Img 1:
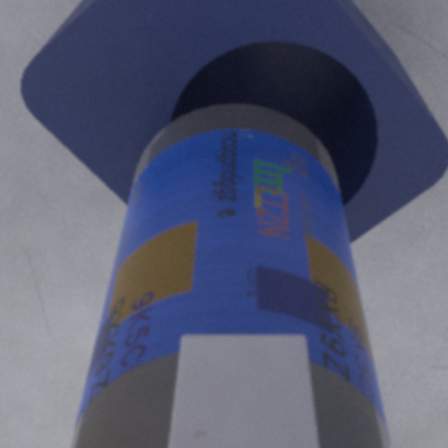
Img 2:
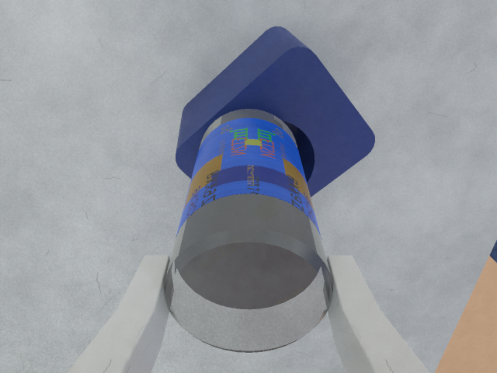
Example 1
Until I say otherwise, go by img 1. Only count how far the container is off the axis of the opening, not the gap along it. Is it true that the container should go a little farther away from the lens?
No
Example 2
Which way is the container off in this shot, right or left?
It's off to the left.
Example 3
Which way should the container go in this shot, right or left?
It should go right.
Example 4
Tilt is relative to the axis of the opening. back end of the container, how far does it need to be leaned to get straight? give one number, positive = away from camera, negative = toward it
-5°
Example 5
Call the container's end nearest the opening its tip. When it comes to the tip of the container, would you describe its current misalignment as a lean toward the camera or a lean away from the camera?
Toward
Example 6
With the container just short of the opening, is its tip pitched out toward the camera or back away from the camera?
Out toward the camera
